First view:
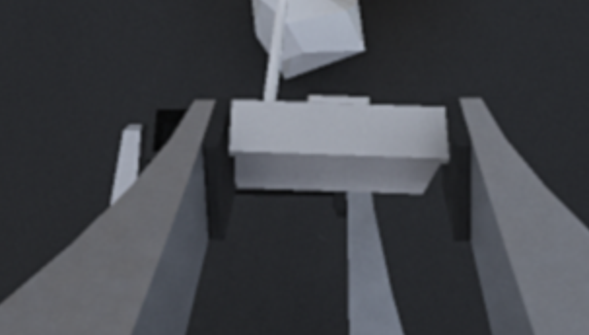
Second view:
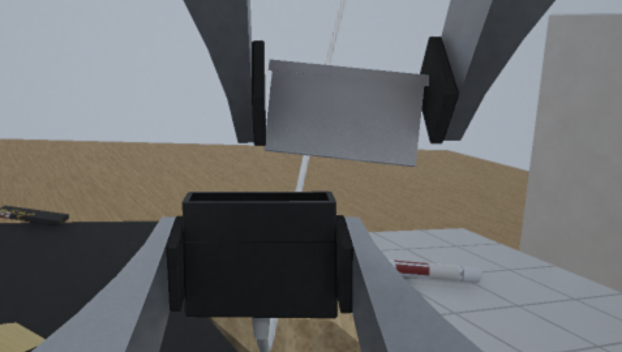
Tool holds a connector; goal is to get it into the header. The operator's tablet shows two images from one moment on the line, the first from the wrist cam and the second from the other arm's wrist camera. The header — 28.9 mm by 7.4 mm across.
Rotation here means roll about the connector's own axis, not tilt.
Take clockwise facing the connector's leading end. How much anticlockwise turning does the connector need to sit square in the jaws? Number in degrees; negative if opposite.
0

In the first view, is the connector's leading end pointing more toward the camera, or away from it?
away

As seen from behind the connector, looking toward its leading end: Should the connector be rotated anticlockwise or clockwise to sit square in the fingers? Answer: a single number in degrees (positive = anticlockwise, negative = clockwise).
0
